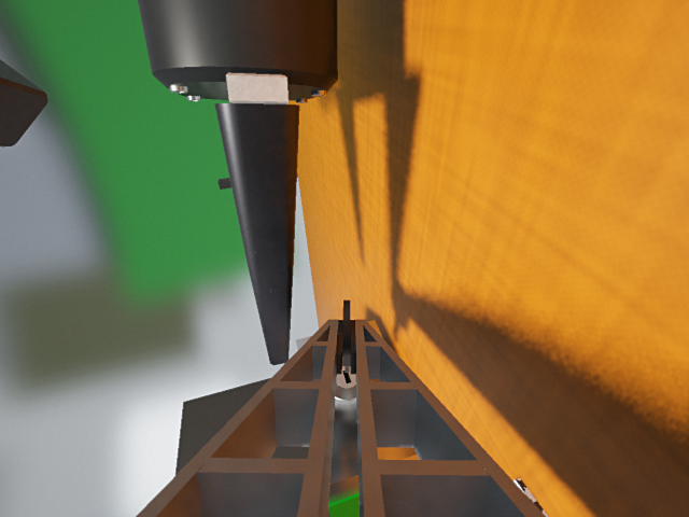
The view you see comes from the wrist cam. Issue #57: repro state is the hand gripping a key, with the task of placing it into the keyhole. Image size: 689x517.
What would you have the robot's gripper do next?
Turn the key 17° counterclockwise, as seen from its back end. Shift the key 3 mm farther from the camera. Then guide it straight in.
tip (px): [347, 370]
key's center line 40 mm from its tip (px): [346, 321]
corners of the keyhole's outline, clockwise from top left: [342, 371], [347, 369], [351, 382], [346, 383]
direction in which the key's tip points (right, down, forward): [0.01, 0.76, 0.64]
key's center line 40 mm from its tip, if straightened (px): [345, 321]
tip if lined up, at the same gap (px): [346, 366]
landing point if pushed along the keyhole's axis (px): [347, 381]
